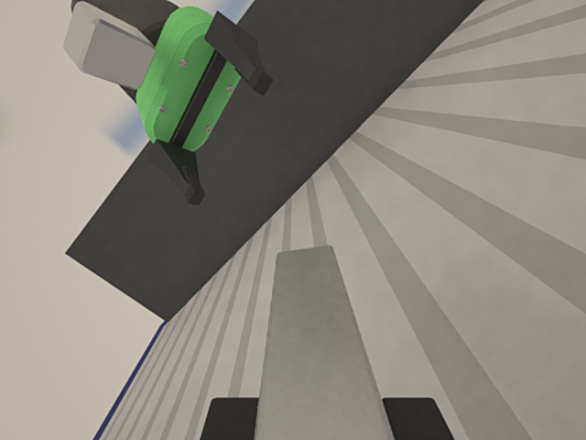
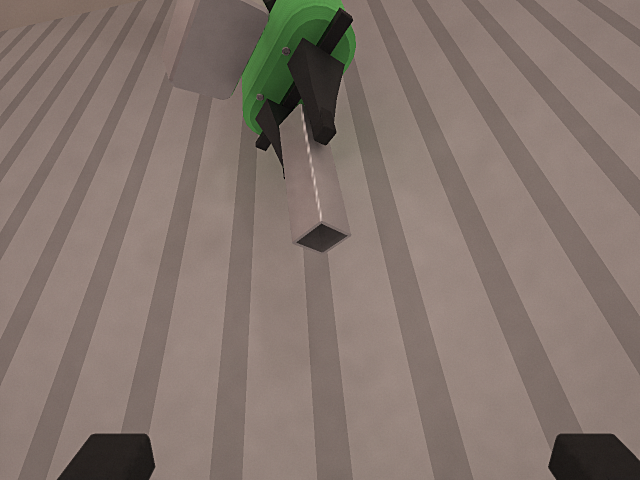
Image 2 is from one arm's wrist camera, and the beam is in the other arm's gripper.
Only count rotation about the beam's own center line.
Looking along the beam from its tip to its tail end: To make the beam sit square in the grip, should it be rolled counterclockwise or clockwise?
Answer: Counterclockwise
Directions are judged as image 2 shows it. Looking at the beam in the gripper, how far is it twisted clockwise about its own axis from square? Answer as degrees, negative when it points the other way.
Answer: 9
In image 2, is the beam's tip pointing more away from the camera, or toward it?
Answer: Toward
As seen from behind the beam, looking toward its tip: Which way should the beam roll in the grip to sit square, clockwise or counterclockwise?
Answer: Clockwise
